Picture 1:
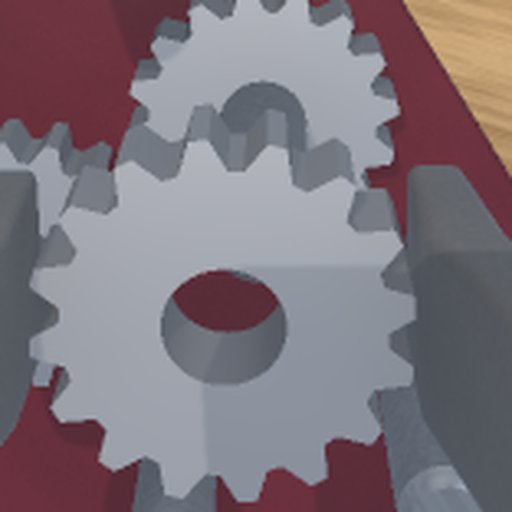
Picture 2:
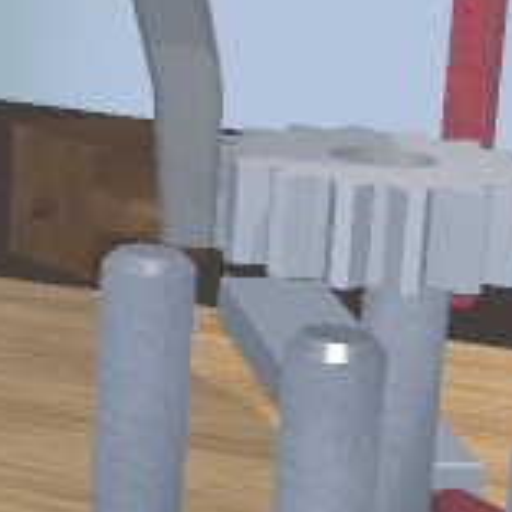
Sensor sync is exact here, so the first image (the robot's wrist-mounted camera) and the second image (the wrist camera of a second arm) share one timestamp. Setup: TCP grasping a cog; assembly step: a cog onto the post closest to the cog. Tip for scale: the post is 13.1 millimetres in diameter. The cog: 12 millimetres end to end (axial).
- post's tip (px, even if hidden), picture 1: [261, 240]
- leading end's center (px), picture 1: [227, 279]
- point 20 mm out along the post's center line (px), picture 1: [261, 315]
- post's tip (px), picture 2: [337, 333]
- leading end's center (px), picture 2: [375, 252]
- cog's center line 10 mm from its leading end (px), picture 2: [382, 173]
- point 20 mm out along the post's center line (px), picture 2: [350, 175]
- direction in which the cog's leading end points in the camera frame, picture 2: [-0.10, 0.95, 0.29]
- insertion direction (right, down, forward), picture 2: [-0.10, 0.95, 0.29]
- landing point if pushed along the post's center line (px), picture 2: [368, 335]
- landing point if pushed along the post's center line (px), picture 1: [229, 241]
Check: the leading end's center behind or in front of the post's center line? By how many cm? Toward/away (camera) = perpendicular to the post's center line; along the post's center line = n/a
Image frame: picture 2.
behind, 0.05 cm
